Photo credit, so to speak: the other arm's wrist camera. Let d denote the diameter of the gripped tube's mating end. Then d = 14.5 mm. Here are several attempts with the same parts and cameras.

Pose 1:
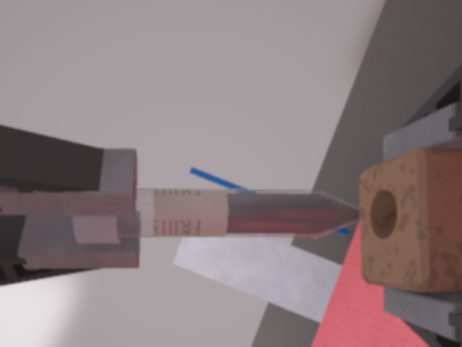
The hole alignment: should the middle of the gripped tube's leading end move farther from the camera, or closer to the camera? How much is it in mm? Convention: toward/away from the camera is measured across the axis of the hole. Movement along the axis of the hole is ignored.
0 mm

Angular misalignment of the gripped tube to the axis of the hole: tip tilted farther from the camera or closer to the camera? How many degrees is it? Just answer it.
0 deg

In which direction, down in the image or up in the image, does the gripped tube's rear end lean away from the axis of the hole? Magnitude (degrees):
0 deg

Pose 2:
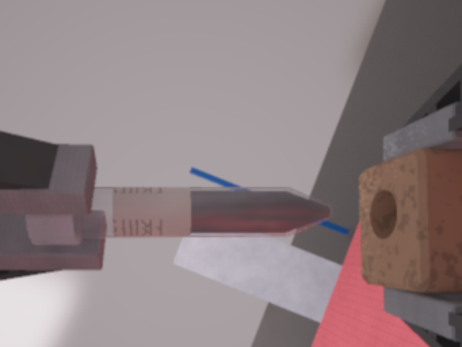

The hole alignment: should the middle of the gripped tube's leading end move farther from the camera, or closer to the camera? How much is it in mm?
Farther, 4 mm

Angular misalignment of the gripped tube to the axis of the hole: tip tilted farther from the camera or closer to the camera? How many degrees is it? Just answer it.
0 deg

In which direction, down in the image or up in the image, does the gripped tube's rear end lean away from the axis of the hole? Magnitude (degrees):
Down, 1 deg

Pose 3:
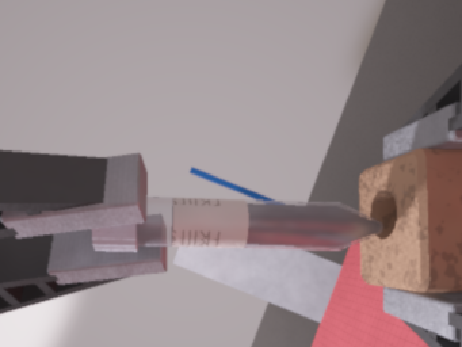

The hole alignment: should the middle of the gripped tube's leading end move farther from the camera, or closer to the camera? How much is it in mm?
Farther, 2 mm

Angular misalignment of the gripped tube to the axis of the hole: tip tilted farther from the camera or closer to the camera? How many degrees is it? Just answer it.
0 deg

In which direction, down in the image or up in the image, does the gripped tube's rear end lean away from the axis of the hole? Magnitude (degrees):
Up, 1 deg

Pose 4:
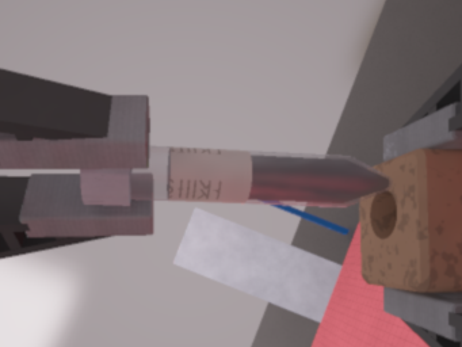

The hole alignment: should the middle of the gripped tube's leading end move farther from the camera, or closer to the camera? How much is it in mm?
Farther, 9 mm

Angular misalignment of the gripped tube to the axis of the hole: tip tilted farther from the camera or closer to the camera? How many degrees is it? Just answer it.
Farther, 2 deg

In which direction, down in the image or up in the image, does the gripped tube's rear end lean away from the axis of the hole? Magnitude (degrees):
Up, 2 deg

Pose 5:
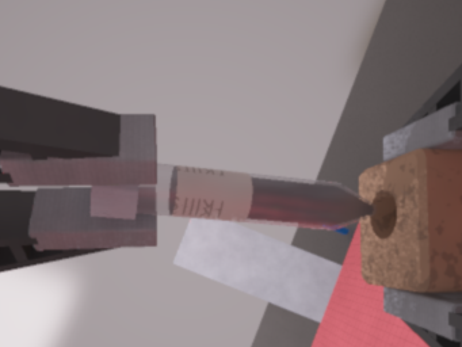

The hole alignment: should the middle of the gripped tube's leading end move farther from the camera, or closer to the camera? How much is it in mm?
Closer, 1 mm

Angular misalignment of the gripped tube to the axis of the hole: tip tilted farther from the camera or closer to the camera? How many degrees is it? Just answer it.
Farther, 6 deg

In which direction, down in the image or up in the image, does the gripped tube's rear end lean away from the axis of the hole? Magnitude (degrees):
Up, 5 deg

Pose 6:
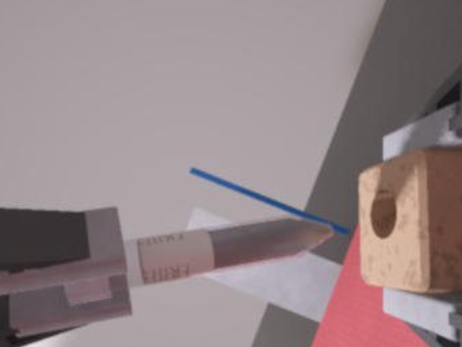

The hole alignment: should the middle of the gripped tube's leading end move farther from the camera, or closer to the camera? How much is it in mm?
Closer, 9 mm

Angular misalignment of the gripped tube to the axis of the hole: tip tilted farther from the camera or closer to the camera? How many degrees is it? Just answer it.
Farther, 7 deg

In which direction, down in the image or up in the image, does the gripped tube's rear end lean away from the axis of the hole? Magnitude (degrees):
Down, 9 deg

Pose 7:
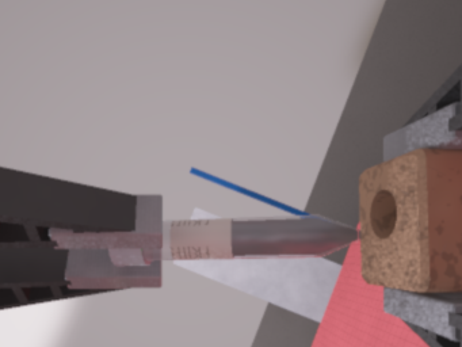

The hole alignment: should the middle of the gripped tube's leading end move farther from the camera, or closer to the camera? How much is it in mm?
Closer, 9 mm

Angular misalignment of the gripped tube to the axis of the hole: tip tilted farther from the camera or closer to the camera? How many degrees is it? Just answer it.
Closer, 15 deg

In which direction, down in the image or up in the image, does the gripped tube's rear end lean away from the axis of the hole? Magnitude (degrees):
Down, 2 deg

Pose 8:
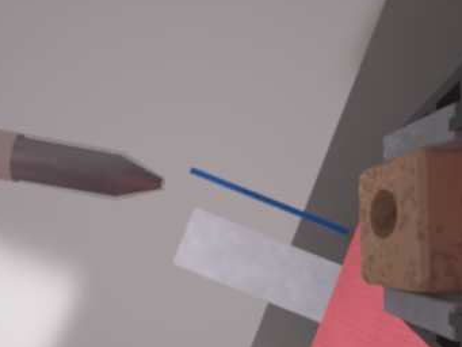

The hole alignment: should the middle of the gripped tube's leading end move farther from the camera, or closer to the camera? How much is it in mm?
0 mm

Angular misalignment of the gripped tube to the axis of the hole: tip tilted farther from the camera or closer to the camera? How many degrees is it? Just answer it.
Farther, 2 deg

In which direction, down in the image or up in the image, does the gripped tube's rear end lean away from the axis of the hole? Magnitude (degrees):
Up, 9 deg
